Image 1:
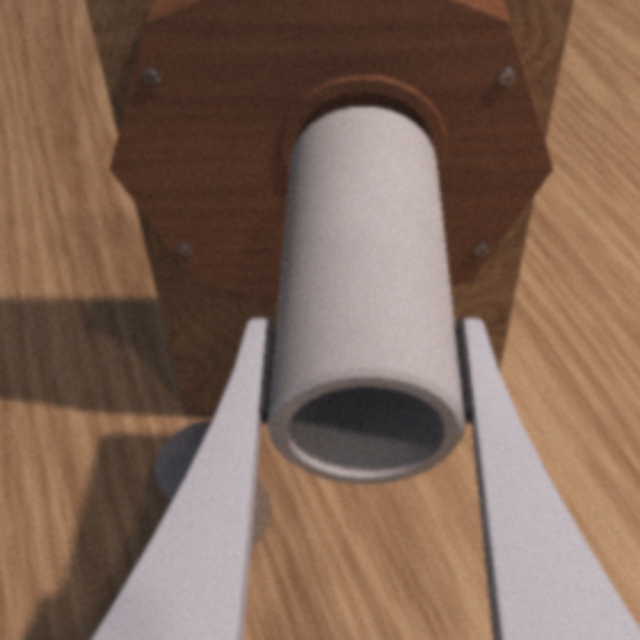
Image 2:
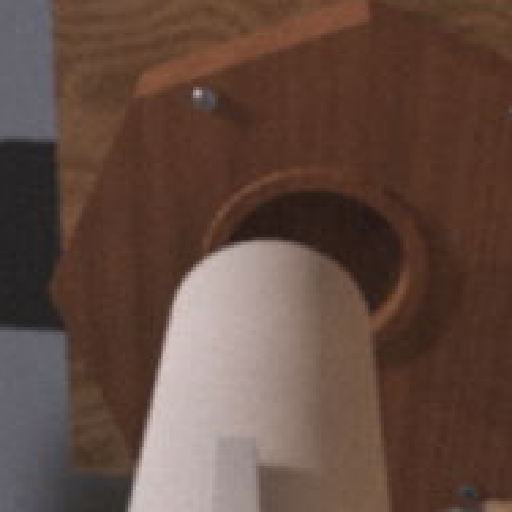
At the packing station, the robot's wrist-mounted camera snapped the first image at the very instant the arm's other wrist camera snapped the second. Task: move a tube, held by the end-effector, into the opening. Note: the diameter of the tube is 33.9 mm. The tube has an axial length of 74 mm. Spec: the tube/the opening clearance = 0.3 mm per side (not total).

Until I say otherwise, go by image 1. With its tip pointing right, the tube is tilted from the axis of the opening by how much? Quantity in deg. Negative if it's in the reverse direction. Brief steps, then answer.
Tip at (363, 169)
50 mm back along its center line: (365, 329)
If it were straight, that would be at (365, 329)
The difference has a component of 0.0 px left
At about 5.22 px/mm, that's 0.0 / 5.22 = 0.0 mm
Its back end leans asin(0.0 / 50) = 0° that way
=> 0

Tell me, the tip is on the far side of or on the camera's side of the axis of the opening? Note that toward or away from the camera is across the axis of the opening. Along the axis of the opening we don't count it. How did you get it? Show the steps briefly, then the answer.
Image 1: tip at (363, 169), opening at (363, 151)
Image 2: tip at (270, 327), opening at (314, 272)
Let g be the gap along the axis, d the offset away from image 1's camera, and s the offset to the right in image 1
s ≈ -0.2 mm
In image 1 it looks 4.2 mm out along the axis: 0.59 g + 0.81 d = 4.2
In image 2 it looks -7.7 mm across the axis (right is positive): 1.0 d + 0.05 s = -7.7
Solving: g = 17.7 mm, d = -7.7 mm
=> camera's side
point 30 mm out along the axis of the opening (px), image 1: (364, 229)
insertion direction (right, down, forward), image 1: [0.00, -0.72, 0.69]
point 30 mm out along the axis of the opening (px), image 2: (316, 373)
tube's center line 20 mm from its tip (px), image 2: (265, 404)
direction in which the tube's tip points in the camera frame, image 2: [0.07, -0.37, 0.92]
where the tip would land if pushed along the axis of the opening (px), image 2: (273, 271)
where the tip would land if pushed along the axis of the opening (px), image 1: (362, 125)

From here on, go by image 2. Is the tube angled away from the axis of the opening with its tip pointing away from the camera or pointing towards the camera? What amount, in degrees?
0°
